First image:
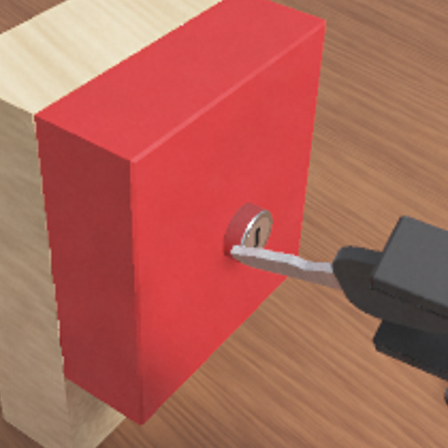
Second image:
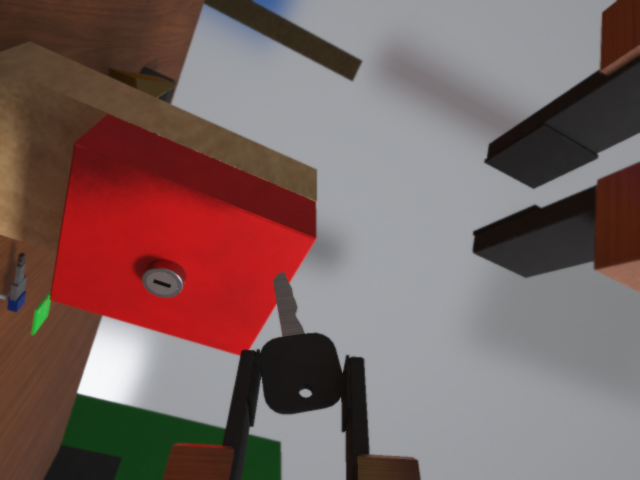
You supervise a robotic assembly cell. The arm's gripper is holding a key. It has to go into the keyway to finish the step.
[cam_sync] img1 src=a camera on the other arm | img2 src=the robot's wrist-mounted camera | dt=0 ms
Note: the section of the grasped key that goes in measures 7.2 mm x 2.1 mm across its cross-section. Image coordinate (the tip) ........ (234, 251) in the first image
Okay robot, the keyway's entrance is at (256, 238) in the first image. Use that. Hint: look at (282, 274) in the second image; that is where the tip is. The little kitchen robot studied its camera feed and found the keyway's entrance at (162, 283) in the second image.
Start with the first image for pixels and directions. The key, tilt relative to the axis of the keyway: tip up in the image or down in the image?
down

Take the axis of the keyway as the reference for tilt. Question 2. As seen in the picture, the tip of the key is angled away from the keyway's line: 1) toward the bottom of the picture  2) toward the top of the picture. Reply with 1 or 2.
1

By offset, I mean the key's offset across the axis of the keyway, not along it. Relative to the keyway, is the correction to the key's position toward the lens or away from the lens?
Away from the lens

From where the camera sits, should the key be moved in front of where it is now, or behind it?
behind

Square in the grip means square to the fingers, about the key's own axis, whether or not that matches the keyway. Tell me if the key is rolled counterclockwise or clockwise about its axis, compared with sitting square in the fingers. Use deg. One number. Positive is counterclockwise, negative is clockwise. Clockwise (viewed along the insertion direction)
-1

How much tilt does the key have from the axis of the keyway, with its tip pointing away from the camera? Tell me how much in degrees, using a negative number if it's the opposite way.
9

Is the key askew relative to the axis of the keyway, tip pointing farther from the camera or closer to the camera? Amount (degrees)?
farther, 9°

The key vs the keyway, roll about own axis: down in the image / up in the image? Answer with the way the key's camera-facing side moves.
down

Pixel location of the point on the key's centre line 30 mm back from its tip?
(355, 280)

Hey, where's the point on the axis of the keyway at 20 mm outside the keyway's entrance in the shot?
(315, 266)

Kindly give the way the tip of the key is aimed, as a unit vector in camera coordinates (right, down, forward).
[-0.81, -0.18, 0.56]

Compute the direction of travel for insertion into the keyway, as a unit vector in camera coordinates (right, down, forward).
[-0.81, -0.39, 0.44]

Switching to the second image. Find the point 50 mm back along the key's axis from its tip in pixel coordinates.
(308, 408)

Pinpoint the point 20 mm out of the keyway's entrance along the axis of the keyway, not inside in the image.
(147, 317)

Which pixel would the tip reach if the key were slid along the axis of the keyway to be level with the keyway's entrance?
(285, 239)

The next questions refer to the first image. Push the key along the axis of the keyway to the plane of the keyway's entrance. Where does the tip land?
(159, 213)

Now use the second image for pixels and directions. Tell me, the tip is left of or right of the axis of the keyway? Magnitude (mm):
right, 43.5 mm

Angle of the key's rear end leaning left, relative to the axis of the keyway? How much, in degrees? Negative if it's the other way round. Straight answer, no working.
-14

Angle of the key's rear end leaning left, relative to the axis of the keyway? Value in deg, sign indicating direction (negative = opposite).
-14

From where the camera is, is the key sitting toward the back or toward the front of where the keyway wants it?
front
